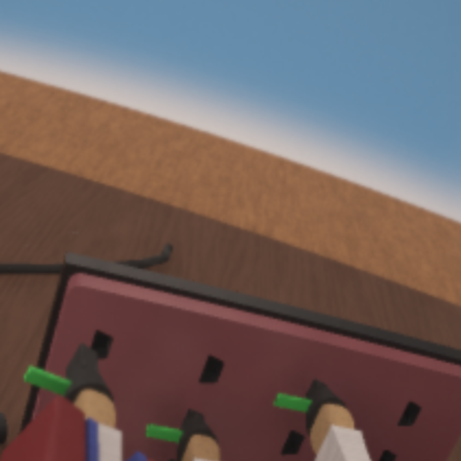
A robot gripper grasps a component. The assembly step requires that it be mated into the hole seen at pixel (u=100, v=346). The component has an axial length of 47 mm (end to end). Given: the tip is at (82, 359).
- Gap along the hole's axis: 24 mm
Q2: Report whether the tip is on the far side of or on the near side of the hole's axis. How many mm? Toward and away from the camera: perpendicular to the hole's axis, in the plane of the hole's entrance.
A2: 10 mm to the near side
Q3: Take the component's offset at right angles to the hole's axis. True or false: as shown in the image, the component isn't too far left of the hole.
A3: False
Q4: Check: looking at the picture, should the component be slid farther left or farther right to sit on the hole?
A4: Farther right
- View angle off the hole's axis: 29°
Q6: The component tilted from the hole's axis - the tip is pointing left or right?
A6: Left
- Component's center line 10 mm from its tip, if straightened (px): (82, 385)
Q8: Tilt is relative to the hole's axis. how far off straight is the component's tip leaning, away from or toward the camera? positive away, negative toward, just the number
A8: -3°
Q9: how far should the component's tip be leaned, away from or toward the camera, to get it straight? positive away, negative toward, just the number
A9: +3°
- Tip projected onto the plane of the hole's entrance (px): (82, 306)
